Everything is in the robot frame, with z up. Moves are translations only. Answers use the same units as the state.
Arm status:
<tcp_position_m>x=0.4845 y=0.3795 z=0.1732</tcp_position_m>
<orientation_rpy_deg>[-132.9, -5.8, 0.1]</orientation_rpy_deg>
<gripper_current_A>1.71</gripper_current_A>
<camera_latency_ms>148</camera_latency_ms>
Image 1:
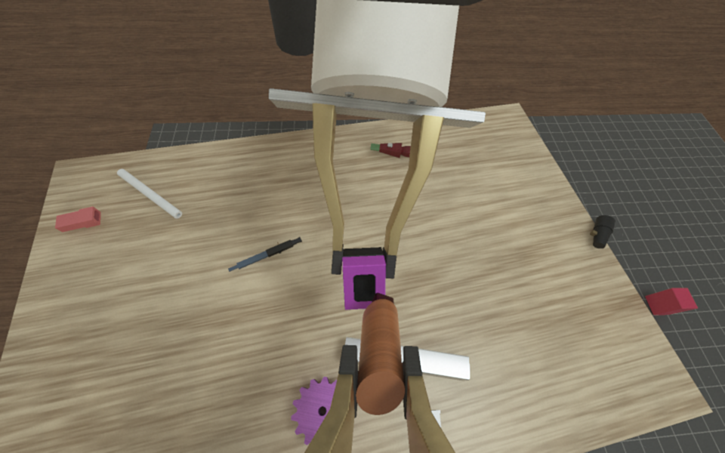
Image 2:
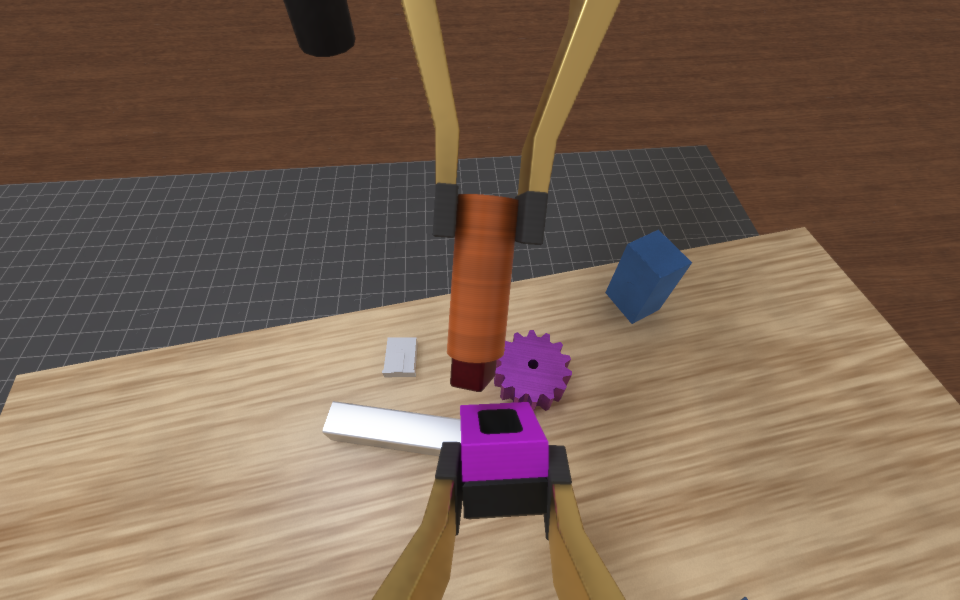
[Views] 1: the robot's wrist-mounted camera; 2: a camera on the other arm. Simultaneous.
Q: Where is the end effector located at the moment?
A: x=0.4845 y=0.3795 z=0.1732
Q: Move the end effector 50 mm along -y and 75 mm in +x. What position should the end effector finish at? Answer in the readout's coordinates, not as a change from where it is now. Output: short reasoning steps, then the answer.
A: Now at x=0.4845 y=0.3795 z=0.1732
Move by x=0.0750 y=-0.0500 z=0.0000
x: 0.4845 + 0.0750 = 0.5595
y: 0.3795 - 0.0500 = 0.3295
z: 0.1732 + 0.0000 = 0.1732
So: x=0.5595 y=0.3295 z=0.1732
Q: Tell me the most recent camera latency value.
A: 148 ms
